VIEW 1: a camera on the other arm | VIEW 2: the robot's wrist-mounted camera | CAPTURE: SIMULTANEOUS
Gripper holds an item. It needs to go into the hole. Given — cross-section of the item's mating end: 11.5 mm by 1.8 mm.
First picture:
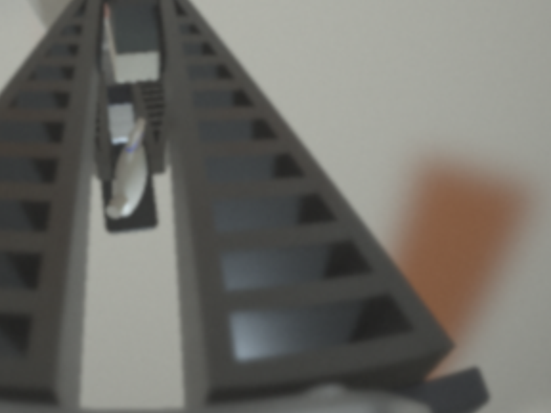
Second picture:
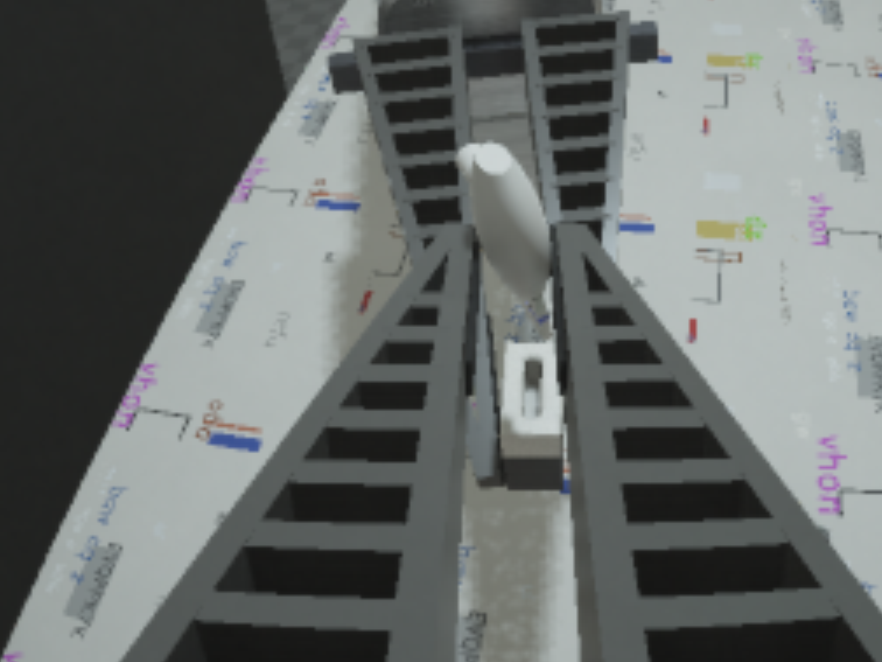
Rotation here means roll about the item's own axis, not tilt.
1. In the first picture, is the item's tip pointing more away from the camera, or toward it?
toward
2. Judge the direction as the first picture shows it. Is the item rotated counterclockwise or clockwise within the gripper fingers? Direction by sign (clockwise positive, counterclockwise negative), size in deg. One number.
24
